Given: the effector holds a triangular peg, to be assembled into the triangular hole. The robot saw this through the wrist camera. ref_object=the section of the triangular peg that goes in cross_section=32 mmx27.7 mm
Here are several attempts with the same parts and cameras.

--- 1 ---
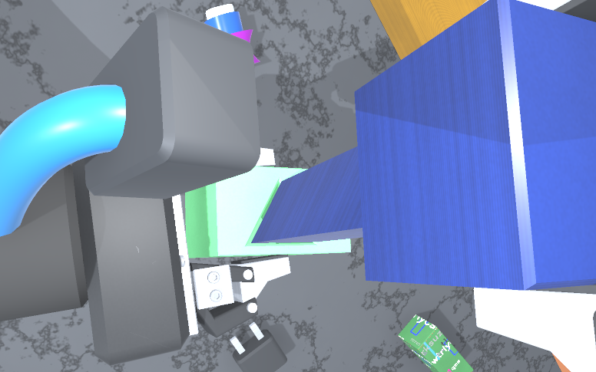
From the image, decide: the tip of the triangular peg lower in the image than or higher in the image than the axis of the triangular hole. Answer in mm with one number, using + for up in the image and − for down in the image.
0
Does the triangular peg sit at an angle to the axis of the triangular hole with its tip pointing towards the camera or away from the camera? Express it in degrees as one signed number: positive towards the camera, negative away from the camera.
0.0
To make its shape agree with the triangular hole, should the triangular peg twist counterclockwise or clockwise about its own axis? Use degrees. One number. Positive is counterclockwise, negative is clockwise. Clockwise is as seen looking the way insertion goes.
0.0
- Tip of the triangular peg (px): (283, 221)
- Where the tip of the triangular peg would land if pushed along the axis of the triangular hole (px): (281, 222)

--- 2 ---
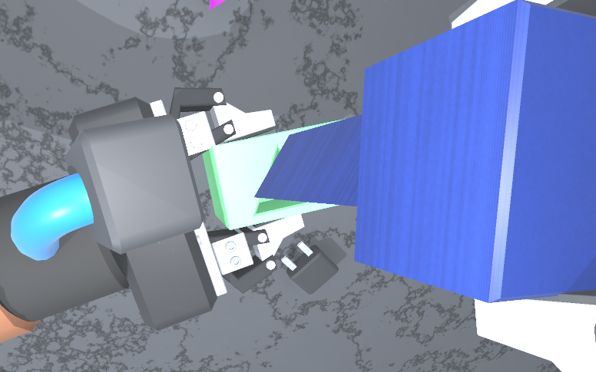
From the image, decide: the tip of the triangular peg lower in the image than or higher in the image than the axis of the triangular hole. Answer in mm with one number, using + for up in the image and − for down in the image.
5
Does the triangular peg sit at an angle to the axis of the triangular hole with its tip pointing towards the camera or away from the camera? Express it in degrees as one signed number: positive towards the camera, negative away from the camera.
8.8
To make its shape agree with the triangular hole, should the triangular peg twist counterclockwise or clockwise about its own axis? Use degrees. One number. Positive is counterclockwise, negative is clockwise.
13.1
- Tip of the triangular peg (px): (287, 176)
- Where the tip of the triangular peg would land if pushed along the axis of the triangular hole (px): (282, 176)

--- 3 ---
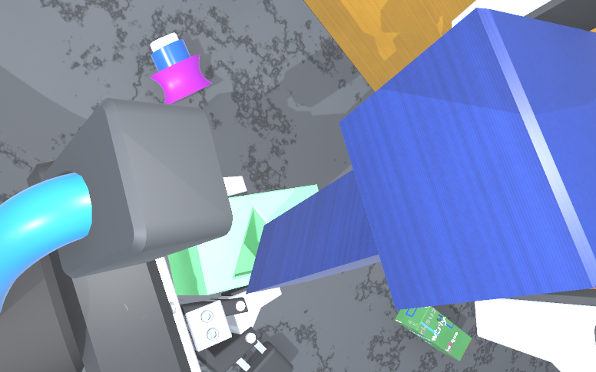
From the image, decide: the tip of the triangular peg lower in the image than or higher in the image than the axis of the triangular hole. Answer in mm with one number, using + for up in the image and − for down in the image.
-9
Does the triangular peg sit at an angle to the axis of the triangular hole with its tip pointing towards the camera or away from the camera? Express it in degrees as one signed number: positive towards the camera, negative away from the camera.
3.5
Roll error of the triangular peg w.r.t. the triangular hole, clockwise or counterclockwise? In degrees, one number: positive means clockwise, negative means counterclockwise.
2.8
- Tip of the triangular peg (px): (273, 266)
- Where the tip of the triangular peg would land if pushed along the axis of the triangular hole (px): (266, 267)

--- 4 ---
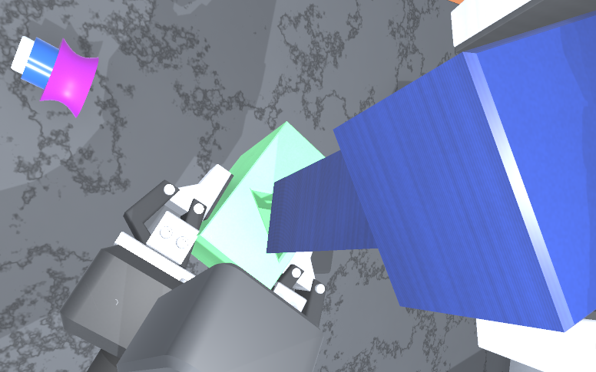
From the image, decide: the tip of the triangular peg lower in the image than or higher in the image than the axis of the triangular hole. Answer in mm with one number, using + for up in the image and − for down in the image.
-2
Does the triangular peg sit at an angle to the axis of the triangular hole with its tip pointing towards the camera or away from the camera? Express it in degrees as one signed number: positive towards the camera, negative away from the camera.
-0.7
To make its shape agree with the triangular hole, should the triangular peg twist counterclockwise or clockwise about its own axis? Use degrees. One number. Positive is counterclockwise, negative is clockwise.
30.2
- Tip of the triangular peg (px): (289, 220)
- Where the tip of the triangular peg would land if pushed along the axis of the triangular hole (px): (288, 220)

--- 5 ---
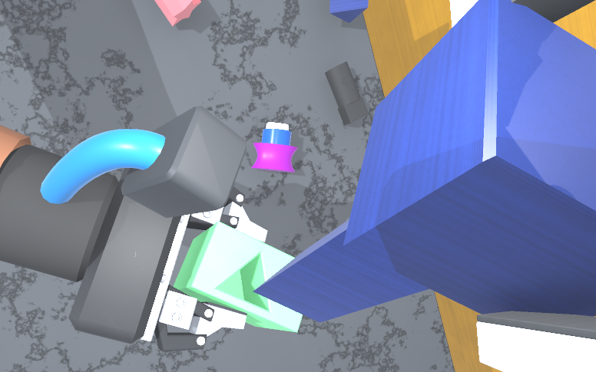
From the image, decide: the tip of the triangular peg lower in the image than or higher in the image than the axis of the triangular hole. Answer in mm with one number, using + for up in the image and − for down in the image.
-4
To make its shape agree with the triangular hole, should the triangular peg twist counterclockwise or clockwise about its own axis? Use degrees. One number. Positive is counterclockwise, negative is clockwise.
2.4
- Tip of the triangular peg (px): (292, 287)
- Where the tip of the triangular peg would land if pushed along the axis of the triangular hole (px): (249, 291)

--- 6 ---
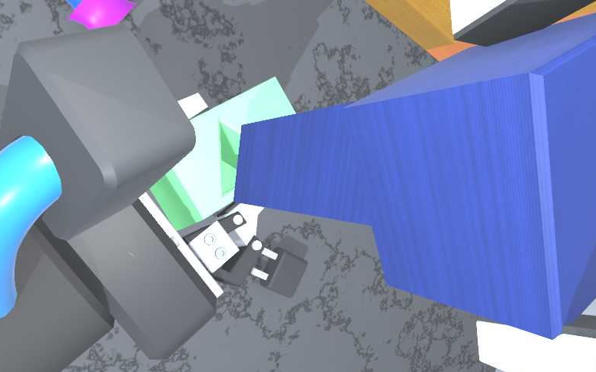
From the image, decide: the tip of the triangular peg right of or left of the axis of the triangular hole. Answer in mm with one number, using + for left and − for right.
-3
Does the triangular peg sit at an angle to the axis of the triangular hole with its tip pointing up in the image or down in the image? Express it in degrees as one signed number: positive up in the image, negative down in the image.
13.0
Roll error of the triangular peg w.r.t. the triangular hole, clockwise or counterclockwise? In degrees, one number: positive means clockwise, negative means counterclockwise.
4.0
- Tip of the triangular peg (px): (256, 166)
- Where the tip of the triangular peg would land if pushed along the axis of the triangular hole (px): (249, 170)

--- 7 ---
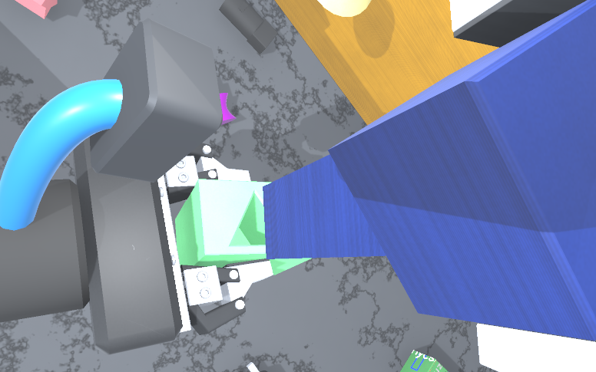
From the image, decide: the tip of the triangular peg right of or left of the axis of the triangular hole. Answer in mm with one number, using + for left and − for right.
0
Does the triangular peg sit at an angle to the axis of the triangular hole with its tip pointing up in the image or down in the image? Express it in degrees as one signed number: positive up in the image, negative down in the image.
12.7
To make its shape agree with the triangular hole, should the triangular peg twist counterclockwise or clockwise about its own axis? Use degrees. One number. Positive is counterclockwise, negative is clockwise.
-30.6
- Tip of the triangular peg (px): (283, 222)
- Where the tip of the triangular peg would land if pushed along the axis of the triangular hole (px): (260, 238)

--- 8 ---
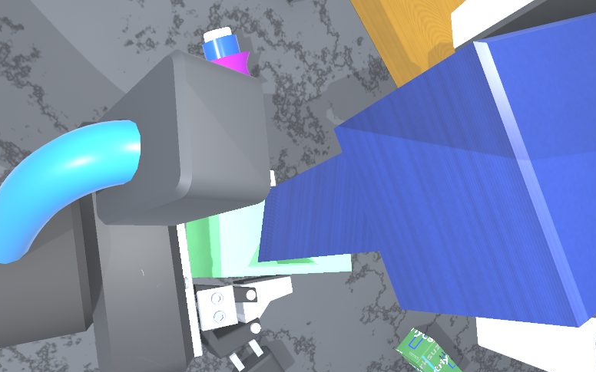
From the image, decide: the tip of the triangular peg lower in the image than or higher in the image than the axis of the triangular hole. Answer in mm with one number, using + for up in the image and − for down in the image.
6
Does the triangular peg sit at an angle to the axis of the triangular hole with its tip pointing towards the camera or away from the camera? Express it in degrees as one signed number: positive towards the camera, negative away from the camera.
0.0
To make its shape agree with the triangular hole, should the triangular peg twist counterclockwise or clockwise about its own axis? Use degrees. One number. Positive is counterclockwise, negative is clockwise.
-19.4
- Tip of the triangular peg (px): (280, 229)
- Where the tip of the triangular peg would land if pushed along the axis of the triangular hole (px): (276, 231)
